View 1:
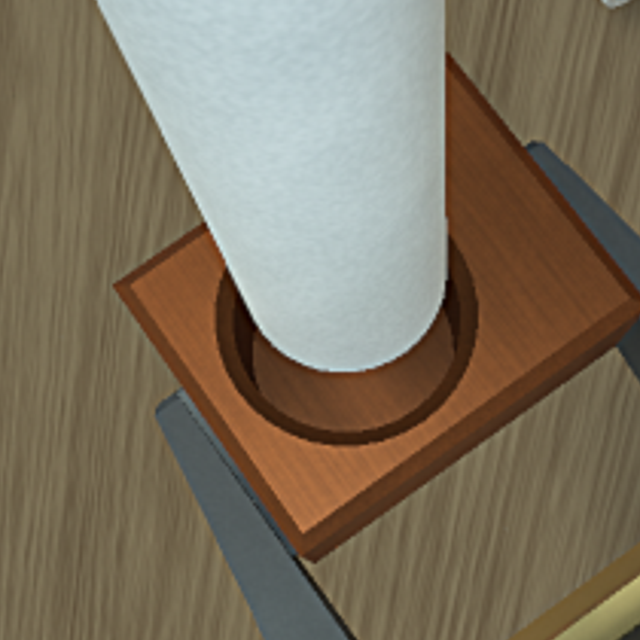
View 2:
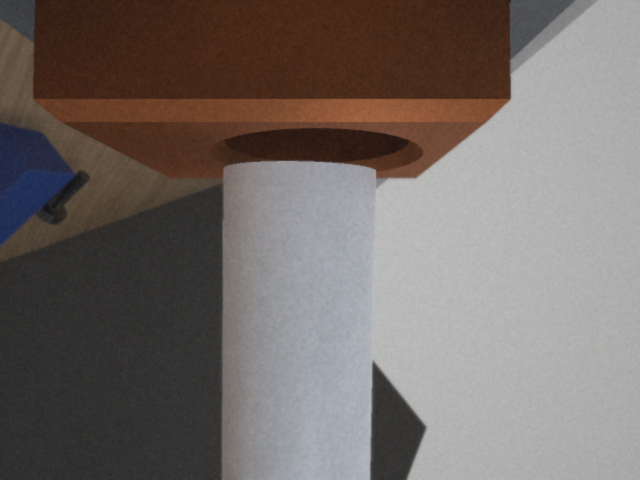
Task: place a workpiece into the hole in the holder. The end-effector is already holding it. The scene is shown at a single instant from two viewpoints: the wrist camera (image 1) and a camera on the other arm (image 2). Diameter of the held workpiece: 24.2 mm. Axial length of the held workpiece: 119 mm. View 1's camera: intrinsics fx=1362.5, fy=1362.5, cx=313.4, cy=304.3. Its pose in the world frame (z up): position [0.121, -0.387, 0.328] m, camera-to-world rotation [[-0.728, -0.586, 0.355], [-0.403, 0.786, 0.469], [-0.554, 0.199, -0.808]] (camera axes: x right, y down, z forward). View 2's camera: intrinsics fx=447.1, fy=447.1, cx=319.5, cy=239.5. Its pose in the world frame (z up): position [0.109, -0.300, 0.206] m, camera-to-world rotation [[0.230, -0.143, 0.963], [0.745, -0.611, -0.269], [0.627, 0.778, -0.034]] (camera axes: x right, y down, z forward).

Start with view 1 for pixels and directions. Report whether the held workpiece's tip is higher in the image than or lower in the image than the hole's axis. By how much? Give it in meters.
0.005 m higher

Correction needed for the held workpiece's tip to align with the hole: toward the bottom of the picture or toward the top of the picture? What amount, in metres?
0.005 m down

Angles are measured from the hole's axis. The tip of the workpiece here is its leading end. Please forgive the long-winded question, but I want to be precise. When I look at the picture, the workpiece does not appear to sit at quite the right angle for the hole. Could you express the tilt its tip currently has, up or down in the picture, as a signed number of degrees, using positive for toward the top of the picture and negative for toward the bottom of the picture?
-4°
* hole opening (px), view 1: [345, 314]
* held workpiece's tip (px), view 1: [344, 274]
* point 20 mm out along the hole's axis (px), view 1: [338, 275]
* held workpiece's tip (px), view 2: [300, 171]
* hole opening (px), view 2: [316, 157]
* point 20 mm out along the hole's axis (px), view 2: [316, 289]
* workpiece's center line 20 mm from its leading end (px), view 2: [298, 294]
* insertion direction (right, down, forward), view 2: [0.00, -1.00, 0.03]
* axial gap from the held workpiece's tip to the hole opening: 0.001 m
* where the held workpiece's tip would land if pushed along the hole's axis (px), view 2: [300, 162]
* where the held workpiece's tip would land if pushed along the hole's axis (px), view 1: [345, 276]

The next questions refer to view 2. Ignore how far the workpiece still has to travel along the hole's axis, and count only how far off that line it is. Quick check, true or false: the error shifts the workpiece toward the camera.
False

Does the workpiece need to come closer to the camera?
Yes.

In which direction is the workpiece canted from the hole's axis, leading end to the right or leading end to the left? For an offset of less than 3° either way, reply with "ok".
ok
